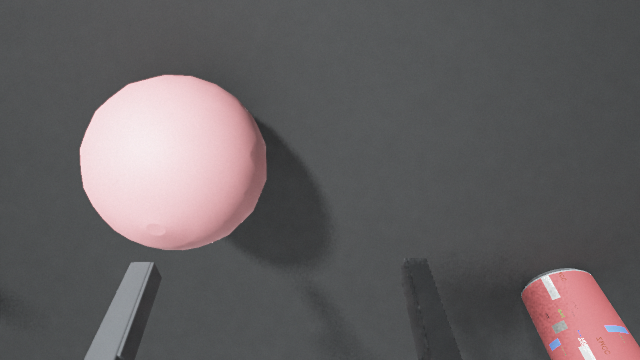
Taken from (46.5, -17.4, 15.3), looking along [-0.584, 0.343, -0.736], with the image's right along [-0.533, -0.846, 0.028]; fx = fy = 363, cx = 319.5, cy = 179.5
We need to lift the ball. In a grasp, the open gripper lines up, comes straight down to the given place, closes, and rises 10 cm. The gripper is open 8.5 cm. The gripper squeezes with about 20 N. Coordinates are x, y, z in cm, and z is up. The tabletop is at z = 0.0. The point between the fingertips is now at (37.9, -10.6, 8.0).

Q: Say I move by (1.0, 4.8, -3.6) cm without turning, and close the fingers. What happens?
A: It slips out as the fingers close.

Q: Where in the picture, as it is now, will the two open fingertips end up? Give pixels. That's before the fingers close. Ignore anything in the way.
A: (92, 225) and (281, 223)

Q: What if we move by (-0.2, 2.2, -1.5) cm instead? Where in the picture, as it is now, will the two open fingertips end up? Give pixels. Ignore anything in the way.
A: (134, 258) and (346, 254)

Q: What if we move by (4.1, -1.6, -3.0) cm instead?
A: (121, 117) and (380, 116)

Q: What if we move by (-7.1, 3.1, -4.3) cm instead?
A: (240, 281) and (386, 279)

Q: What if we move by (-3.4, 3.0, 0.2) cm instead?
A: (171, 334) and (370, 330)
